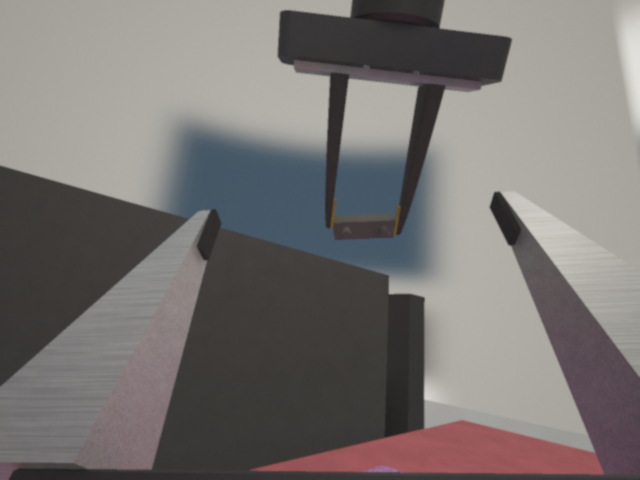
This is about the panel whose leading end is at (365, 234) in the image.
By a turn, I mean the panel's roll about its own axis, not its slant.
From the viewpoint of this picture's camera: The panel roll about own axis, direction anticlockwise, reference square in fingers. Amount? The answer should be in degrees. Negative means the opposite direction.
8
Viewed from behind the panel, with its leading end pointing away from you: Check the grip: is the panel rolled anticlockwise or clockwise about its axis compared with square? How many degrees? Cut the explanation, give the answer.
8° clockwise
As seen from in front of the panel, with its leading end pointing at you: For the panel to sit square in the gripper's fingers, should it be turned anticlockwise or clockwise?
clockwise
